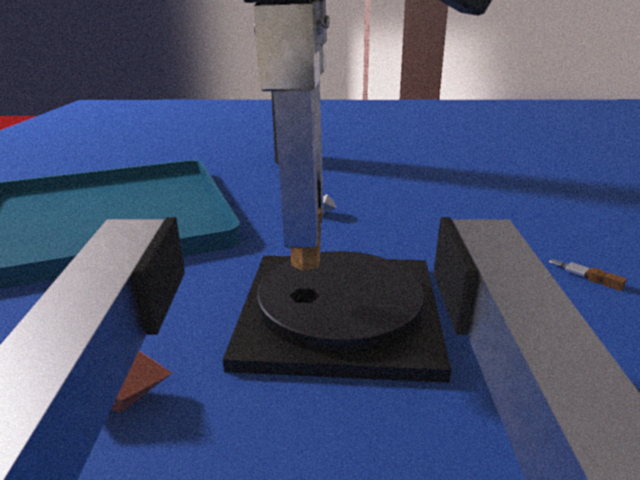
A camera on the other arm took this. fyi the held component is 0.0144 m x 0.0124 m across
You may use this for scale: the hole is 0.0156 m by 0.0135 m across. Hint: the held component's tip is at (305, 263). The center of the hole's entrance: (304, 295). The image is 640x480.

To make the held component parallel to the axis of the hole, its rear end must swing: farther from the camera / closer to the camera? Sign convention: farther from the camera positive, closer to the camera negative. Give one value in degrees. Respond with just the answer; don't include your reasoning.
0
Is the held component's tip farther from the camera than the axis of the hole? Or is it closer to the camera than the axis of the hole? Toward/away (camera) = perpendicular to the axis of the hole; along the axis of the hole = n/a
Closer
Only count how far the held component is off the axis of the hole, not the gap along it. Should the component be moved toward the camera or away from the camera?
away from the camera
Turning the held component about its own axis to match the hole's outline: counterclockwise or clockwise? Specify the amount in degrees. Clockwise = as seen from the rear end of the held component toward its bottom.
23° clockwise
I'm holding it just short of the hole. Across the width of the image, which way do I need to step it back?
To the left.
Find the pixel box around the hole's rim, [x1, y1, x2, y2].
[289, 288, 319, 303]
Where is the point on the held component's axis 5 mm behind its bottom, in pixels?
(305, 254)
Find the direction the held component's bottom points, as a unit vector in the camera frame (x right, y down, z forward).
[-0.03, 0.90, 0.44]
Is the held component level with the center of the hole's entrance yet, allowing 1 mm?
No
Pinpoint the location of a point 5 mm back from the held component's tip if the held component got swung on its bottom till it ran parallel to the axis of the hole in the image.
(305, 254)
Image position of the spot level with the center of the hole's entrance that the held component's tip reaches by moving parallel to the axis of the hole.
(306, 297)
